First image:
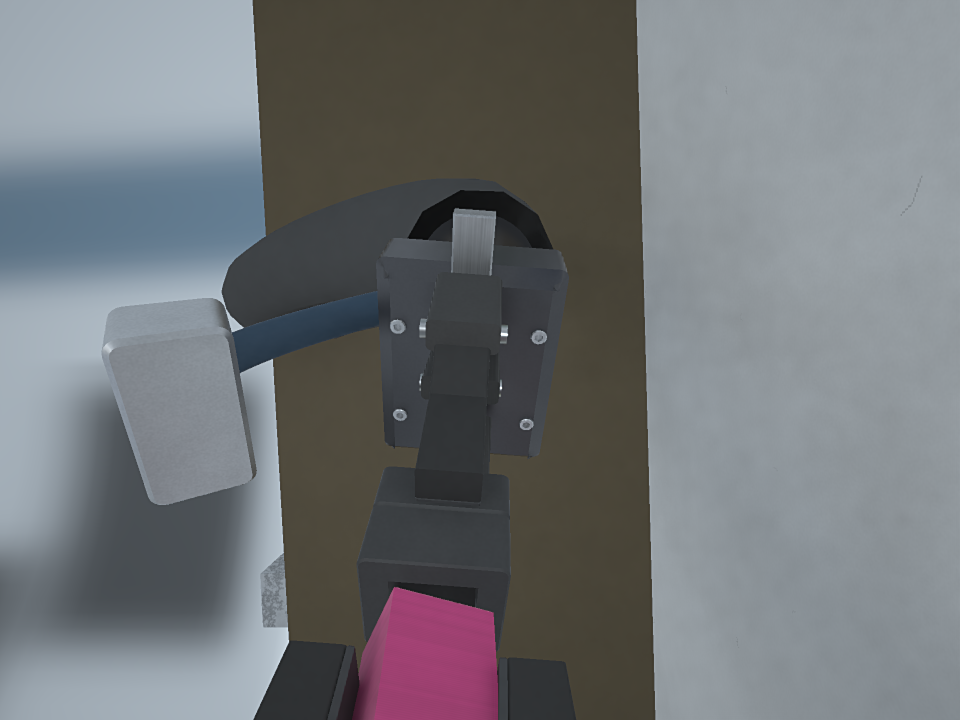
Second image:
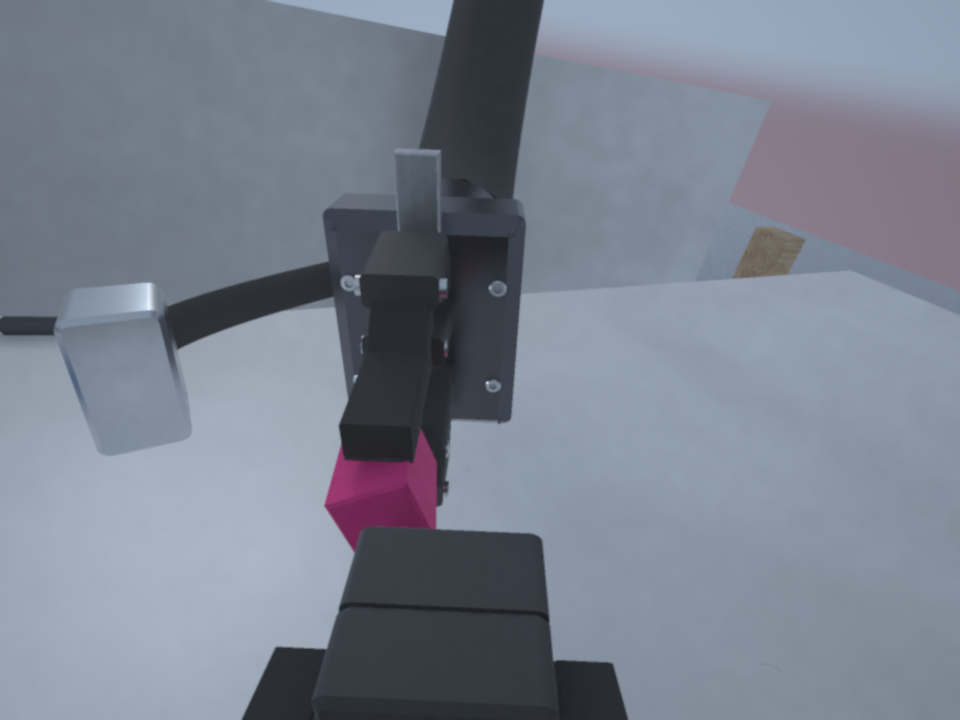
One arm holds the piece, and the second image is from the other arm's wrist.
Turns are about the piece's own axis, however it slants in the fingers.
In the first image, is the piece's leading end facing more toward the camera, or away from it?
Away
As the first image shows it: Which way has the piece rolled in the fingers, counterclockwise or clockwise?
Clockwise
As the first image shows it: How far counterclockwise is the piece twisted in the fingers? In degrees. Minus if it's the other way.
-19
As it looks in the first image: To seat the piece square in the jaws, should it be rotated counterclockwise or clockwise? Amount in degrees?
Counterclockwise, 19°
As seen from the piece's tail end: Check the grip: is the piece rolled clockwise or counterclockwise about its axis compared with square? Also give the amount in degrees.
Clockwise, 19°
